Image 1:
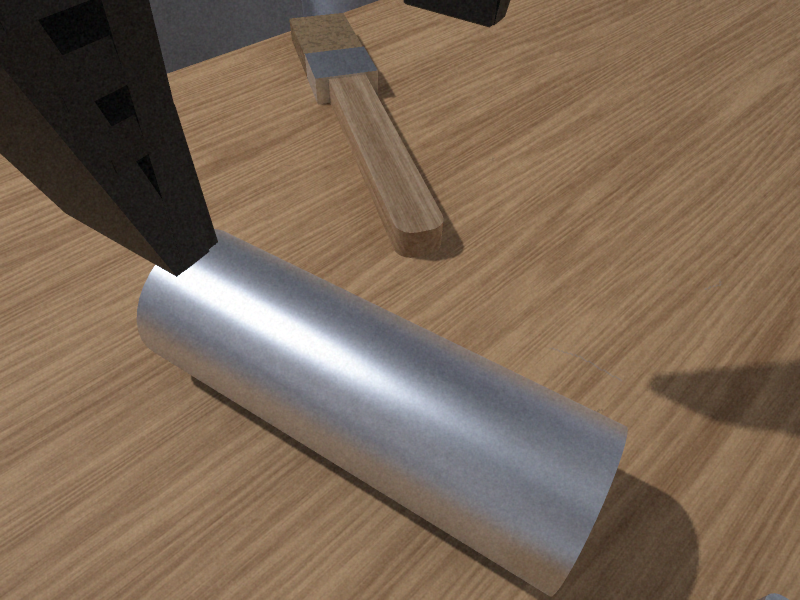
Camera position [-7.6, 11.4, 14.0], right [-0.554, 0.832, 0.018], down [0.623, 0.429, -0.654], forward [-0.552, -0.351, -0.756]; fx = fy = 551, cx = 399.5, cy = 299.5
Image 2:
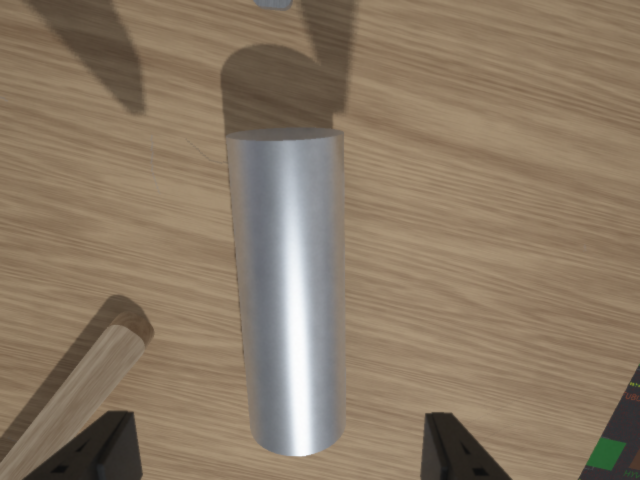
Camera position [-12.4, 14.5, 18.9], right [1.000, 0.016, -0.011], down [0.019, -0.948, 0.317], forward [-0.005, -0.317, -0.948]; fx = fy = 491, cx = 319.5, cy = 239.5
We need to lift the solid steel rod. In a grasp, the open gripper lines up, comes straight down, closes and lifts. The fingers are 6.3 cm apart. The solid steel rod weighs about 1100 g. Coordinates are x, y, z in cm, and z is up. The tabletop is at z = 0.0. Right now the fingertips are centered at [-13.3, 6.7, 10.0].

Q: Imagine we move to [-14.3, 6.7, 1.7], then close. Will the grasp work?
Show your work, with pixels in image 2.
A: Open fingertips: [191, 289] and [355, 289]
Their height above the table: 1.7 cm
Way in: clear.
The fingers overlap it by 2.2 cm from their tips.
Width at the pads: 3.9 cm
Once gripped, the pads press on it head-on.
Weight: about 1100 g
Center of mass: [292, 291], 0.0 cm horizontally from the middle of where it's gripped
The pads can hold that.
Answer: Yes.

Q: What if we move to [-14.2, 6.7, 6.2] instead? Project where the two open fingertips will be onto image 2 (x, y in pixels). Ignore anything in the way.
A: [152, 350] and [364, 351]

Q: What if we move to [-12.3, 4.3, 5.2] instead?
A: [226, 398] and [417, 399]

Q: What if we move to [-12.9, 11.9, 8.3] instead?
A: [159, 195] and [443, 195]

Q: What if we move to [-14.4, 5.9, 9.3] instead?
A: [105, 449] and [366, 450]

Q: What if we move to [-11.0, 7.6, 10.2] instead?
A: [237, 415] and [533, 416]

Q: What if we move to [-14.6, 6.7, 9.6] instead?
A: [84, 430] and [358, 431]

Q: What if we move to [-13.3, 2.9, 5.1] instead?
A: [201, 430] and [386, 431]
